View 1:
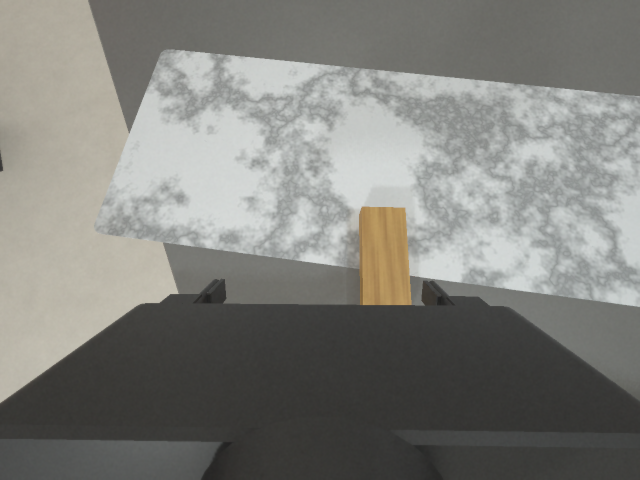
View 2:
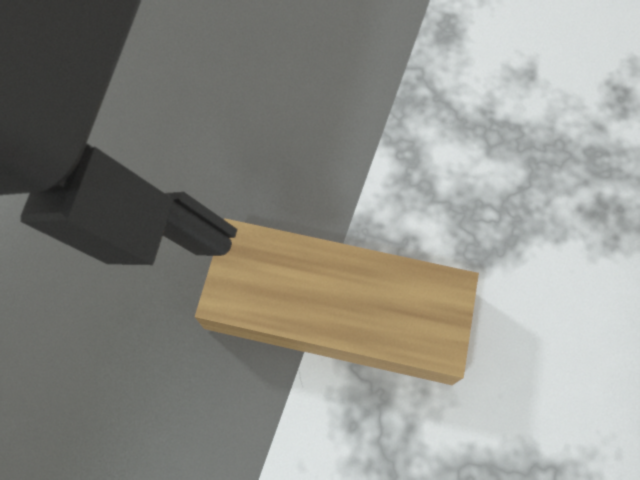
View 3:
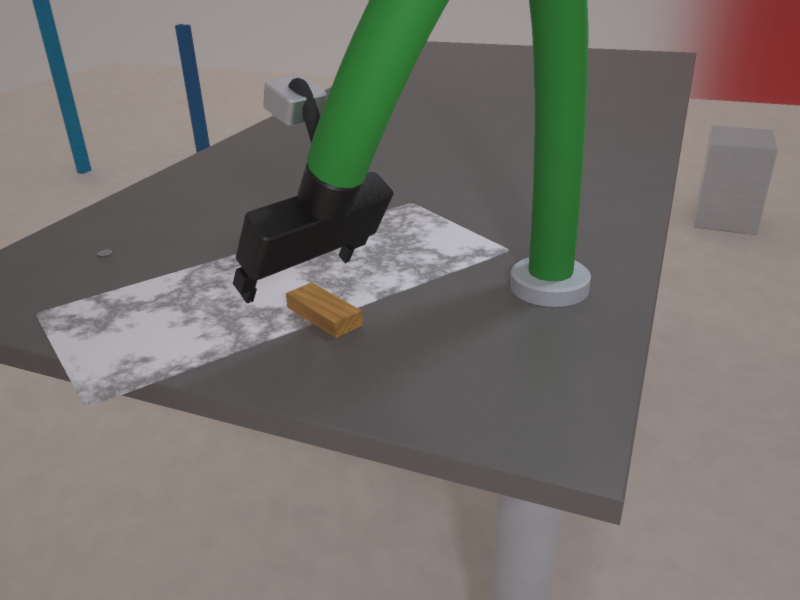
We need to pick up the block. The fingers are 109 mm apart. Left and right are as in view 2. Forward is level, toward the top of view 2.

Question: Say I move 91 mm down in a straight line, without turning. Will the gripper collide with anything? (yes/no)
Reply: yes
